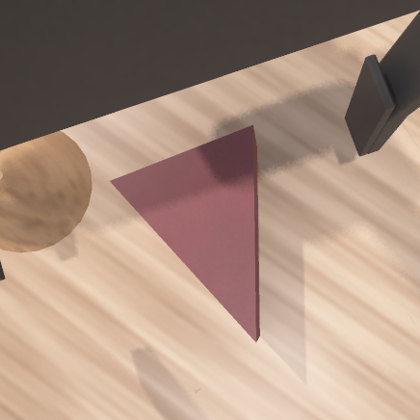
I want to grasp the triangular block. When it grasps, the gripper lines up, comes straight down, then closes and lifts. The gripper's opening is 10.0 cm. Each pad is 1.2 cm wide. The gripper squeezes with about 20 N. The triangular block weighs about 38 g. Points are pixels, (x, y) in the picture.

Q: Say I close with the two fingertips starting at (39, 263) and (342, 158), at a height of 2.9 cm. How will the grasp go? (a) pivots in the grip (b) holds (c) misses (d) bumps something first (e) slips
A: c
